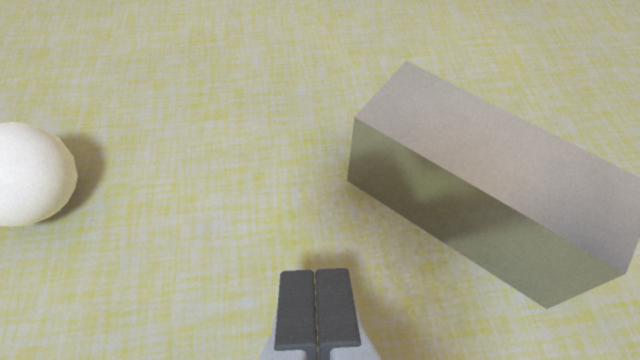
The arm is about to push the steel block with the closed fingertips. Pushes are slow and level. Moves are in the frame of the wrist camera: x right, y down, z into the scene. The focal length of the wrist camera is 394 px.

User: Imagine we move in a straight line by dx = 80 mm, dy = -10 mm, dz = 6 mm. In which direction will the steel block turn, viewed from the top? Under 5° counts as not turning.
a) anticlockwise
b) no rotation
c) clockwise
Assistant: a
